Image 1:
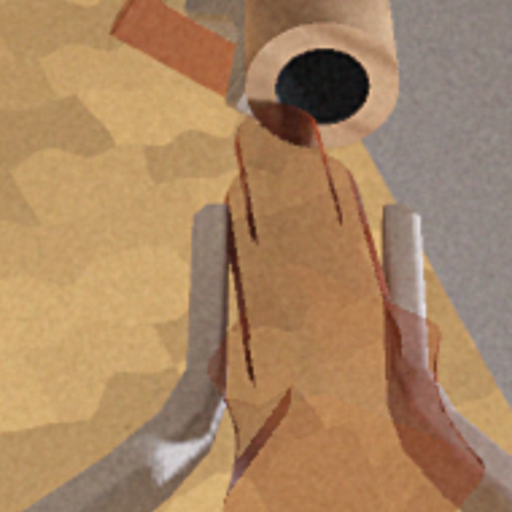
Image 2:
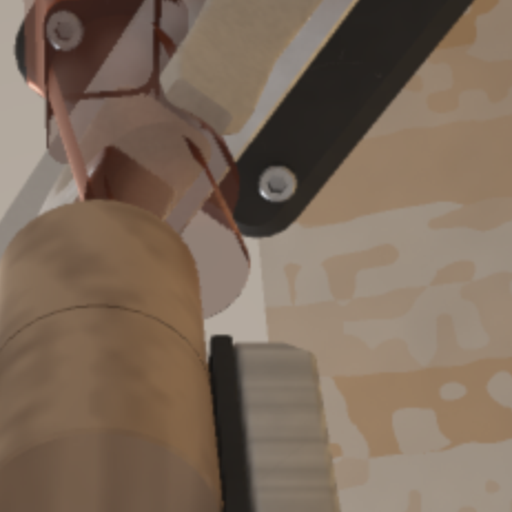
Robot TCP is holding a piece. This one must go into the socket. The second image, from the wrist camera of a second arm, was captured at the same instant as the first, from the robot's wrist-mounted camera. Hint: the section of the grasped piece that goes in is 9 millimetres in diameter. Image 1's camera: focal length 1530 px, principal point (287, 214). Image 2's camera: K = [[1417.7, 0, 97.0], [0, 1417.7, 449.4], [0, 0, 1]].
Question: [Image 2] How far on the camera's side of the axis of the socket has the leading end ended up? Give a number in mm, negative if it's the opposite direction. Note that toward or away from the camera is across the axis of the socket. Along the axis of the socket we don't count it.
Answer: +0.4
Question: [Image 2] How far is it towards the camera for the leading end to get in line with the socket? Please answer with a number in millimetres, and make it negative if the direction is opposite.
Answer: -0.4
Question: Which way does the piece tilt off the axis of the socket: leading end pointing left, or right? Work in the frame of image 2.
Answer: Right
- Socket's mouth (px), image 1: (322, 87)
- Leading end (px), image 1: (277, 139)
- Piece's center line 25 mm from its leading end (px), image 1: (307, 276)
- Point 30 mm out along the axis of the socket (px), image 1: (336, 287)
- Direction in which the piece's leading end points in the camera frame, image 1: [-0.12, -0.54, 0.83]
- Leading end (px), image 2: (195, 274)
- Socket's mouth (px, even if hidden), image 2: (97, 290)
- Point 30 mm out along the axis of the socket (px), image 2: (97, 117)
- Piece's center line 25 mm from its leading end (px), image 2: (137, 133)
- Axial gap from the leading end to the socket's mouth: 0.8 mm
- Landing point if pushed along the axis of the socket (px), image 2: (195, 280)
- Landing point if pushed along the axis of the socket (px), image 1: (277, 134)
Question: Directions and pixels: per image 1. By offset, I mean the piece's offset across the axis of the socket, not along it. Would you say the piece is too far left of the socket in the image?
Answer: Yes
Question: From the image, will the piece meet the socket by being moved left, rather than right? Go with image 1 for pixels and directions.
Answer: No
